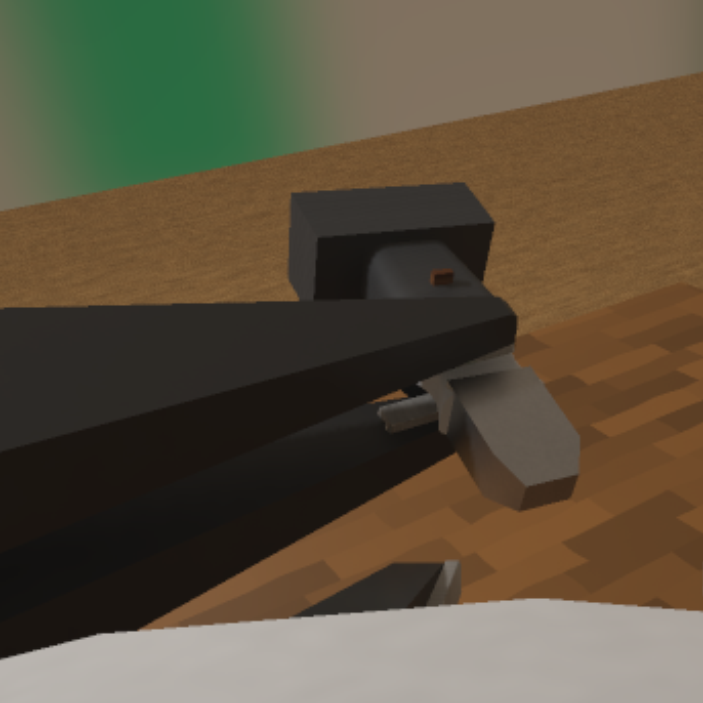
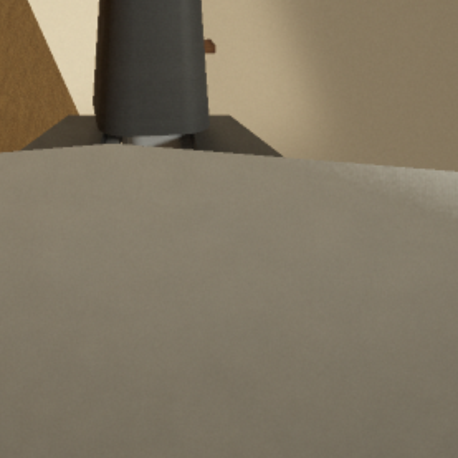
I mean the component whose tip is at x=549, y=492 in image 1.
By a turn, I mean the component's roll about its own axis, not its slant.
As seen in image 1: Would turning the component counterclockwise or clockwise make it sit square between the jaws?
Counterclockwise
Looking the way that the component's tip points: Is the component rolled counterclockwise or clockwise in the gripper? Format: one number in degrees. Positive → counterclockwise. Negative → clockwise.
8
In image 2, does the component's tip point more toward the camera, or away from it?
Away
